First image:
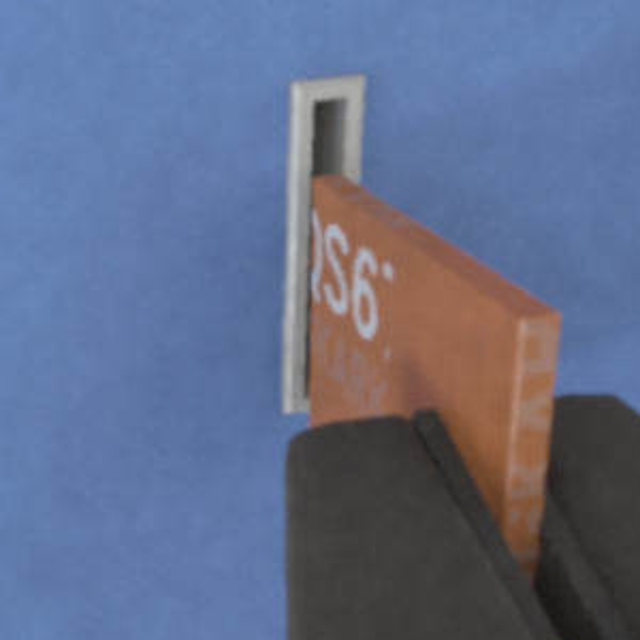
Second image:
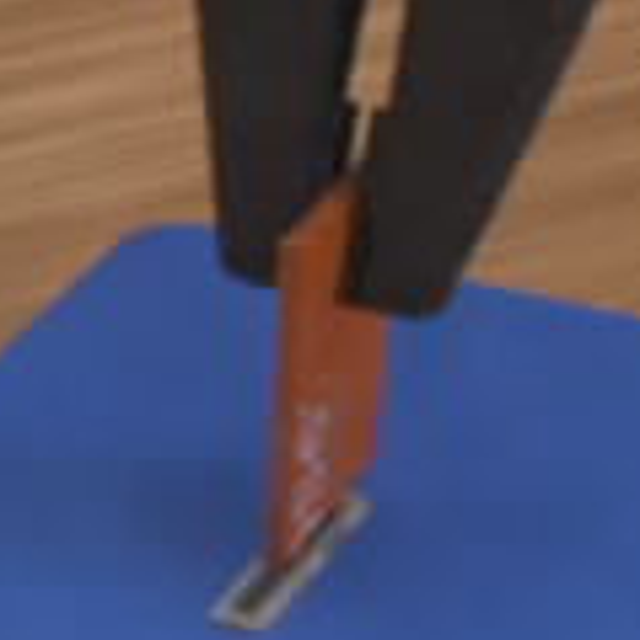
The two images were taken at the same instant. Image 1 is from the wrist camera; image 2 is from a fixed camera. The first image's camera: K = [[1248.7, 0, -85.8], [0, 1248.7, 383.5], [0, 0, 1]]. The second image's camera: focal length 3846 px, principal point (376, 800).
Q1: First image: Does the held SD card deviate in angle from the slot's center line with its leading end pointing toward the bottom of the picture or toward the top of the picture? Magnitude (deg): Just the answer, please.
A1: 1.0° down

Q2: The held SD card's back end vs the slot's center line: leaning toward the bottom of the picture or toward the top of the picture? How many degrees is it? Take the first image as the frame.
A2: 1.0° up

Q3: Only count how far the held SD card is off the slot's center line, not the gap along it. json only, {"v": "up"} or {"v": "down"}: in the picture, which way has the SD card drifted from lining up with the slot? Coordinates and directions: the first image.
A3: {"v": "down"}

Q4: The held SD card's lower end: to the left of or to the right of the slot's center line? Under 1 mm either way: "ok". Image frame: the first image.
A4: ok

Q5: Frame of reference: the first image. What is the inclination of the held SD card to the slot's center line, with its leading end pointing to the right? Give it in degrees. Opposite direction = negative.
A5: 0.8

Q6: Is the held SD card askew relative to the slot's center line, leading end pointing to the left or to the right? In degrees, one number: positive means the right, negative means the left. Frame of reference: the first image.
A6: 0.8

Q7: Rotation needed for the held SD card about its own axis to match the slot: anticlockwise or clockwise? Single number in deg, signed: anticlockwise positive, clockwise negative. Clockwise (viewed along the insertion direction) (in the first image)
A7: -0.6

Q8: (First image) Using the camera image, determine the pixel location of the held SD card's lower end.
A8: (323, 325)

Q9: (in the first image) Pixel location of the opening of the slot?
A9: (324, 255)

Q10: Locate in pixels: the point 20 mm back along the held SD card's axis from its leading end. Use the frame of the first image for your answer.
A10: (431, 432)

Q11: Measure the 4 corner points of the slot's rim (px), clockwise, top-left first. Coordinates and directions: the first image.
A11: (313, 100), (347, 96), (334, 395), (303, 398)

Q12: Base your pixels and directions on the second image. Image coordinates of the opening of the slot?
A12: (290, 552)

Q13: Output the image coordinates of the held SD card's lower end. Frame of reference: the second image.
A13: (319, 509)

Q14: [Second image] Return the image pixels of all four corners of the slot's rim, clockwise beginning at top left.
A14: (325, 492), (351, 498), (253, 615), (226, 609)

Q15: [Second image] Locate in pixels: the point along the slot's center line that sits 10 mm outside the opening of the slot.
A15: (296, 455)

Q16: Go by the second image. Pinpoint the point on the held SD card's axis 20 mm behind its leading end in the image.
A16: (332, 314)

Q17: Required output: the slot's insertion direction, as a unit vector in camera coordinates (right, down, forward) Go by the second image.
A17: [-0.06, 0.84, 0.54]

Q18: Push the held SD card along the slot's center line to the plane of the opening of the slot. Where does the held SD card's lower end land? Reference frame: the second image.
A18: (318, 530)

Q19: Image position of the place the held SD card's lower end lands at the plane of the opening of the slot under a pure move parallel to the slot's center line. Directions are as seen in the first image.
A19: (312, 315)

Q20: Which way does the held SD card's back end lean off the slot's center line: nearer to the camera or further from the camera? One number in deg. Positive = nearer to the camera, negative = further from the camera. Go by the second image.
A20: 1.3

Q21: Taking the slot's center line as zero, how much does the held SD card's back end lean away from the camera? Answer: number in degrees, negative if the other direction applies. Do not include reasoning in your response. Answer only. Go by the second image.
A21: -1.3
